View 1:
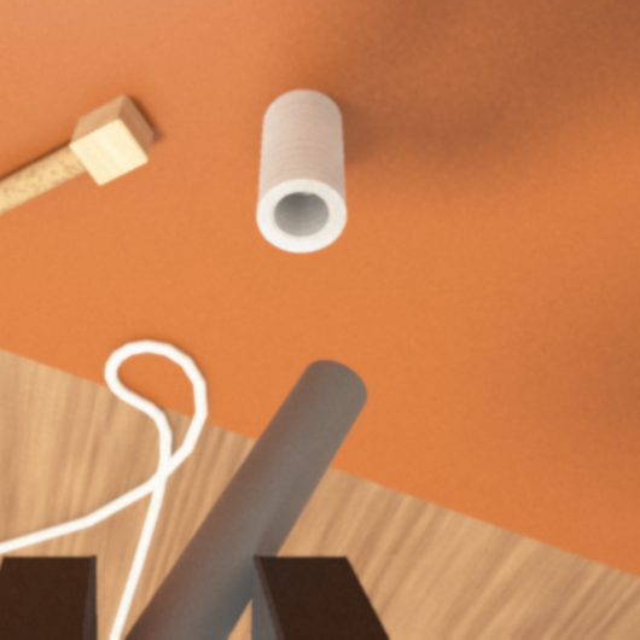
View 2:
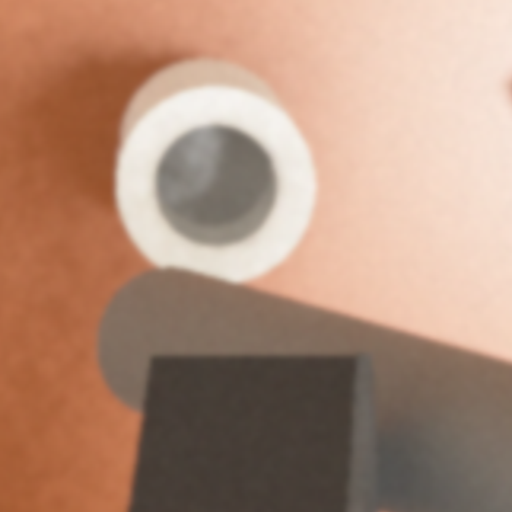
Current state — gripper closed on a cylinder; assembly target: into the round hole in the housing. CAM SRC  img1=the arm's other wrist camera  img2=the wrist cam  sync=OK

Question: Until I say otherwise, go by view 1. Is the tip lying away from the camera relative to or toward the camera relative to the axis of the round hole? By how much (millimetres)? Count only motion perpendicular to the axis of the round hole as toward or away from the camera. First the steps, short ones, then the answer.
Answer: Tip at (334, 387), round hole at (301, 216)
Gap along the axis ≈ 51.1 mm
Pushed straight in, it lands at (329, 199)
Its miss has a component of 16.6 px toward the camera
Scale that way ≈ 4.33 px/mm
Offset = 16.6 / 4.33 = 3.8 mm
Answer: Toward, 3.8 mm

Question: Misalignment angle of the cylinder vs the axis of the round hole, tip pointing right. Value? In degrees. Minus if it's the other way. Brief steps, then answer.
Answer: Tip at (334, 387)
30 mm back along its center line: (247, 526)
If it were straight, that would be at (339, 550)
The difference has a component of 92.1 px left
At about 7.79 px/mm, that's 92.1 / 7.79 = 11.8 mm
Its rear end leans asin(11.8 / 30) = 23° that way, so its tip points right
Answer: 23
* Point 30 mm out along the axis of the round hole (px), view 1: (300, 316)
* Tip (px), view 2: (167, 342)
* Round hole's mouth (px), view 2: (216, 186)
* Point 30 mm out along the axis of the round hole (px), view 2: (227, 233)
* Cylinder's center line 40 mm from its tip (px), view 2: (465, 446)
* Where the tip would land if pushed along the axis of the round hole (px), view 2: (161, 239)

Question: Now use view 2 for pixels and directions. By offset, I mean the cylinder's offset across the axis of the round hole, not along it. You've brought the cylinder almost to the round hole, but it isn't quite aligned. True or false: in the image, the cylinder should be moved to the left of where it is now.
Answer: False

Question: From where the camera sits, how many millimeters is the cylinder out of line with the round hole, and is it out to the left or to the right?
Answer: 4.8 mm, to the left
